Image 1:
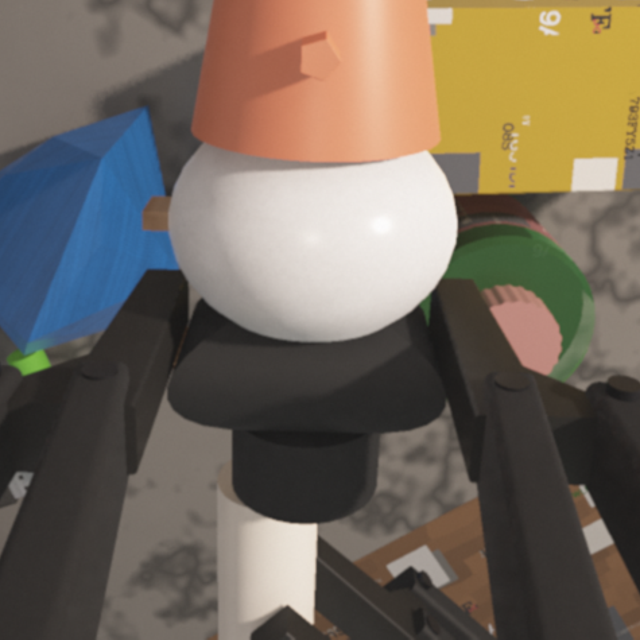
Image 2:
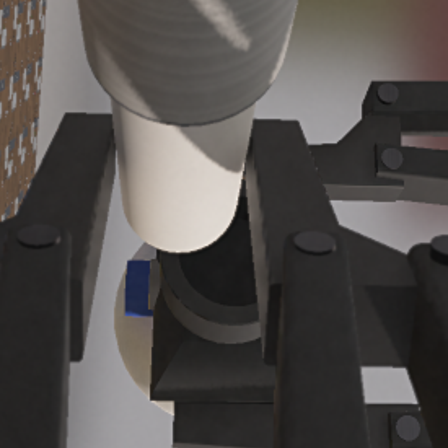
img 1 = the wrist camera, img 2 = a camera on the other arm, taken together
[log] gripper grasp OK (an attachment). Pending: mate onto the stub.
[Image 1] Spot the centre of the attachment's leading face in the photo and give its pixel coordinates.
(304, 478)
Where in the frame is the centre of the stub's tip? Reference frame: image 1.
(268, 477)
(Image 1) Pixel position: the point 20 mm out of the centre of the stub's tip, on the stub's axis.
(269, 387)
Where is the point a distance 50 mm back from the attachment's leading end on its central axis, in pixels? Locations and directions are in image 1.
(313, 217)
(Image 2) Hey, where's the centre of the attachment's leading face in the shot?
(235, 249)
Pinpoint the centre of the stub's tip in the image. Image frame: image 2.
(179, 196)
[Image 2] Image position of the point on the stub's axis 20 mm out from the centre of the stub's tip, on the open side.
(178, 231)
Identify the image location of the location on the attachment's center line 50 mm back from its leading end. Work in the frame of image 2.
(221, 314)
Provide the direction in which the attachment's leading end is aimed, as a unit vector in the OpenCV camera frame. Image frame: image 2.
[0.09, -0.44, -0.90]
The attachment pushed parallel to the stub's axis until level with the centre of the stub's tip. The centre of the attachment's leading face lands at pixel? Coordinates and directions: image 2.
(237, 237)
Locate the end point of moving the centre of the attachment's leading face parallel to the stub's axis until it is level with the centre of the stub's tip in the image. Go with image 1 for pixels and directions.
(303, 511)
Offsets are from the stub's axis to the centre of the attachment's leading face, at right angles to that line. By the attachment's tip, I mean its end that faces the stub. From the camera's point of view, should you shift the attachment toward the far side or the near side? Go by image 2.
The far side
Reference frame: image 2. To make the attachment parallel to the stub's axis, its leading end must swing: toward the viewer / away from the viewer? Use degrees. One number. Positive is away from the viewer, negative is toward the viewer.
0
